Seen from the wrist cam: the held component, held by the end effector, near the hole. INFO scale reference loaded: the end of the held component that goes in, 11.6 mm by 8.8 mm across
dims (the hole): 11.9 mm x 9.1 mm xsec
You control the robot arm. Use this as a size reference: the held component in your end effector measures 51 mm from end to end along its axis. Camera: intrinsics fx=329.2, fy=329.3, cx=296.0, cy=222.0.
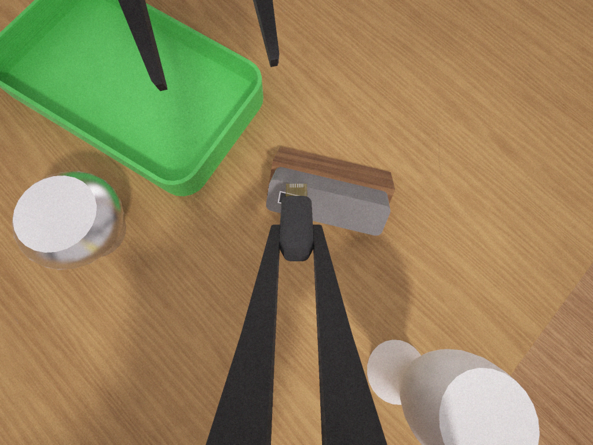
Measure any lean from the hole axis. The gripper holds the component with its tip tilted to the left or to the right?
The tip is tilted to the left.

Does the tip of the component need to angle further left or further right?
Further right

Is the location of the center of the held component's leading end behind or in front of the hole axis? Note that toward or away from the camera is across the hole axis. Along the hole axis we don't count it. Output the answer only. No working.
In front

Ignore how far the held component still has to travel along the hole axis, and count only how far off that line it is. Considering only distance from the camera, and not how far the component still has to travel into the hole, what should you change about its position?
Move it farther from the camera

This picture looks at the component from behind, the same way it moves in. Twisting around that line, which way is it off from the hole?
Counterclockwise.

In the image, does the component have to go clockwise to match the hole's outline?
Yes.

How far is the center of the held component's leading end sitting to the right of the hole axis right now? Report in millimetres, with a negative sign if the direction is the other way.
+2

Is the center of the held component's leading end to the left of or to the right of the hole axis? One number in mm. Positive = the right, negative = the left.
+2

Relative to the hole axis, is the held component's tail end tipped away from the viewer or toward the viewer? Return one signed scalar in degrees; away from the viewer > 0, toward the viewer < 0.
+7
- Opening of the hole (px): x=289, y=199
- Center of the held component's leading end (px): x=296, y=188
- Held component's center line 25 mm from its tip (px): x=296, y=217
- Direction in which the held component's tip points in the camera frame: [0.00, -0.68, 0.74]
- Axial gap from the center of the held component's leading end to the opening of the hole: 4 mm
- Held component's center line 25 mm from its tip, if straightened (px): x=289, y=210
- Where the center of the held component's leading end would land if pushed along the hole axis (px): x=297, y=185
